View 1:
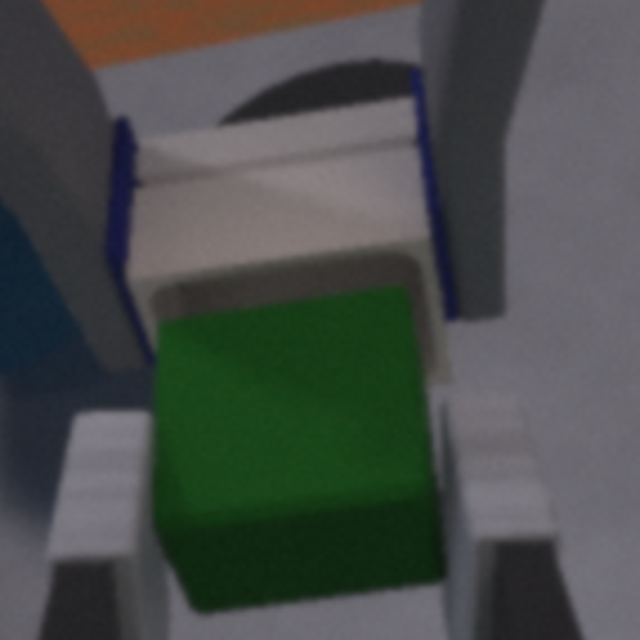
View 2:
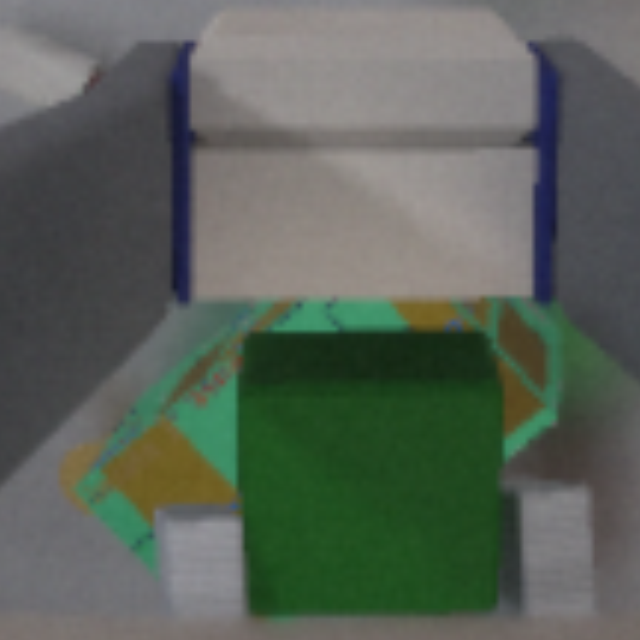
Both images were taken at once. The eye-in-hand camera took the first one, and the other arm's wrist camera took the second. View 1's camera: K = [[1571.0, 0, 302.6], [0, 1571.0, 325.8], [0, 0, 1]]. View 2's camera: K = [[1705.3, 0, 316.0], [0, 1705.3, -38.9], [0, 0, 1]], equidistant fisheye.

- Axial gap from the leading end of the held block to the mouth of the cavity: 0.73 cm
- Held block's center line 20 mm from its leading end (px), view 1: (302, 516)
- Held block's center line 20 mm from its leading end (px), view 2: (368, 541)

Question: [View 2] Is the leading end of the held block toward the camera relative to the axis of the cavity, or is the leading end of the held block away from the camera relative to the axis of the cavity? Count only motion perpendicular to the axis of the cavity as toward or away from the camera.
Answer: Toward
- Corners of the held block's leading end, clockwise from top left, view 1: (166, 319), (397, 284), (417, 377), (200, 408)

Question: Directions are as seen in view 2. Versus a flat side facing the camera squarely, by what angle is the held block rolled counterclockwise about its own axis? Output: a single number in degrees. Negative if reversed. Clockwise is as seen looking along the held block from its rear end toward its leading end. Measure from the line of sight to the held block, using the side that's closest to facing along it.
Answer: -1.3

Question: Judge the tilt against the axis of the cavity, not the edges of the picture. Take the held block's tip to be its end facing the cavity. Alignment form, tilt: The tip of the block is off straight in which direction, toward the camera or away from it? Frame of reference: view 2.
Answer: The tip is off straight by 2.3° toward the camera.

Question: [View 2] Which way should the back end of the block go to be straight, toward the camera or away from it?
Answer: Toward the camera, by 2.3°.
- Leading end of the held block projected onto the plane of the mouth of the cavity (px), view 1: (294, 296)
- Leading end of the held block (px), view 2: (368, 355)
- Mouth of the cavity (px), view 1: (297, 333)

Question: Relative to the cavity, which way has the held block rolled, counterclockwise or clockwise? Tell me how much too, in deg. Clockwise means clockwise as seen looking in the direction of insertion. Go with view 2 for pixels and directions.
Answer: Counterclockwise, 0.3°

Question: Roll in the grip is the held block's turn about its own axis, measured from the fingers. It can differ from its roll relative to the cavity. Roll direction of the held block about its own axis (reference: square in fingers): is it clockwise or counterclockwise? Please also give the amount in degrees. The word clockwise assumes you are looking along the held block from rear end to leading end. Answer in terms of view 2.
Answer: Counterclockwise, 9.1°
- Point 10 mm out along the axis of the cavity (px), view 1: (298, 406)
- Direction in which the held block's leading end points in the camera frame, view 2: [-0.01, -0.99, -0.13]
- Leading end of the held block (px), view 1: (295, 349)
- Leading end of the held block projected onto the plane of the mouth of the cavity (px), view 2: (368, 281)
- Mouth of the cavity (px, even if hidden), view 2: (359, 266)

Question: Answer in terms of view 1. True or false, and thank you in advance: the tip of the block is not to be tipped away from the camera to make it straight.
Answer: False
